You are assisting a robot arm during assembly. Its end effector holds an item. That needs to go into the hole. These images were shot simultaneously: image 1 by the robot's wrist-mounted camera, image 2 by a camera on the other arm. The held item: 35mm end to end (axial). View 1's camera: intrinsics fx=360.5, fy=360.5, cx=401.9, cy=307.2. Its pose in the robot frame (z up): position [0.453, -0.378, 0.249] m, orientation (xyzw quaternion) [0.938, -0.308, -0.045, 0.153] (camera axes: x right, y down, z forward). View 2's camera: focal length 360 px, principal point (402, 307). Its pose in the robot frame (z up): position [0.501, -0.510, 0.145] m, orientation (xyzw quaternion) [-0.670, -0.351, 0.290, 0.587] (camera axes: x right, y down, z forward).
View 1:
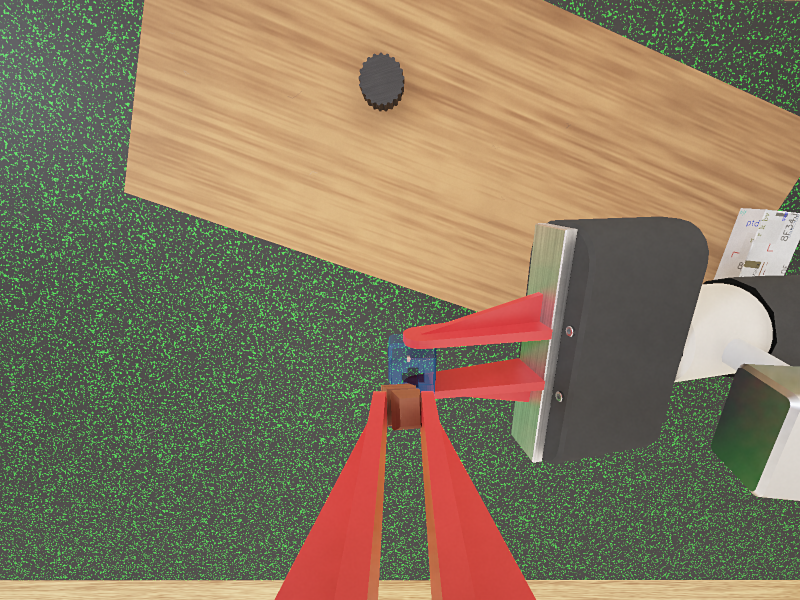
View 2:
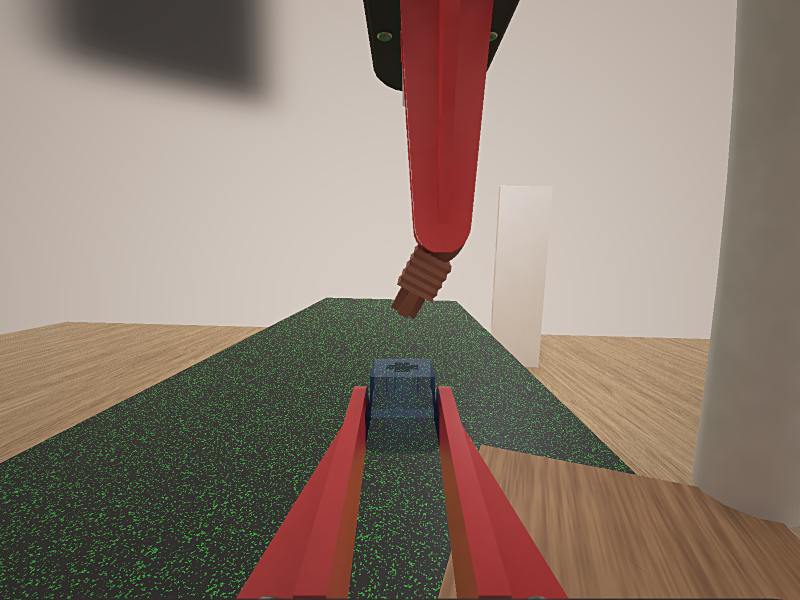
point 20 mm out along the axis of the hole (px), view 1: (414, 404)
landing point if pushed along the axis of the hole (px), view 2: (402, 359)
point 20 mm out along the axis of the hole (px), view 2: (402, 304)
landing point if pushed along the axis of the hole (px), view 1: (393, 377)
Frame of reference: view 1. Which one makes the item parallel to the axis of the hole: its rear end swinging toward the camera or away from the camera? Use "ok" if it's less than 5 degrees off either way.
away
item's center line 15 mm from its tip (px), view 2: (424, 272)
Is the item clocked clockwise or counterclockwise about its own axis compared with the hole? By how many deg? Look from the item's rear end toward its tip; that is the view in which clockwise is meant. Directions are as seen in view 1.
0 degrees
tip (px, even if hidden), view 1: (392, 399)
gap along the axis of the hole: 16.5 mm
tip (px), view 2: (402, 311)
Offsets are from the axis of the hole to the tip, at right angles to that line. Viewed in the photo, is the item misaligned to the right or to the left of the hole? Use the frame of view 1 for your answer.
Left
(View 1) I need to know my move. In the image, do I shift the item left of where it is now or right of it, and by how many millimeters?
Right of it, 8.5 mm
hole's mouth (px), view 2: (402, 367)
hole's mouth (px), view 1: (413, 377)
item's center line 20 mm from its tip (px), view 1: (401, 405)
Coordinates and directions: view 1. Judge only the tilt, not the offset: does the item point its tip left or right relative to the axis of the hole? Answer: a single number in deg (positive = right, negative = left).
-10
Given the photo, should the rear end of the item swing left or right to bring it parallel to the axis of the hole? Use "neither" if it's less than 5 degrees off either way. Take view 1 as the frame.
left
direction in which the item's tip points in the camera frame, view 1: [-0.17, 0.14, 0.97]
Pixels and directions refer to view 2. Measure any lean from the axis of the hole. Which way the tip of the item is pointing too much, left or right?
It points too much to the left.
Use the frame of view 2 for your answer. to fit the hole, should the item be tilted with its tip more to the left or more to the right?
right
